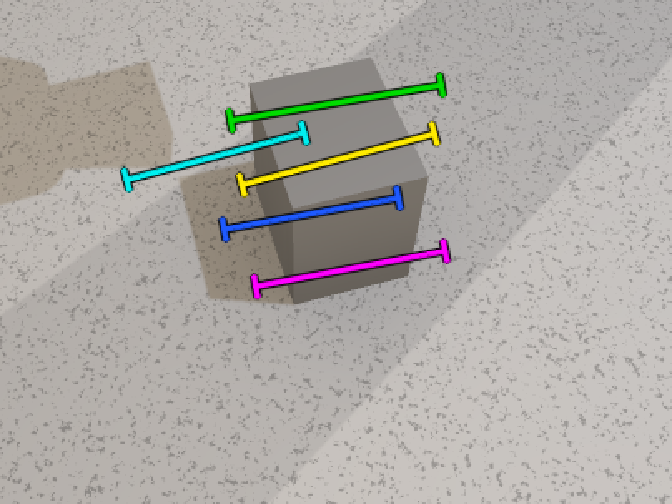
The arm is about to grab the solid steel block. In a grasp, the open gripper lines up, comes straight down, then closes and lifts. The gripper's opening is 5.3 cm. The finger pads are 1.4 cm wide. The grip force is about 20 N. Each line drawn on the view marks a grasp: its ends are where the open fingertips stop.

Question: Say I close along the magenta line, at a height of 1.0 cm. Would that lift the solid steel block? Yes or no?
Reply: Yes
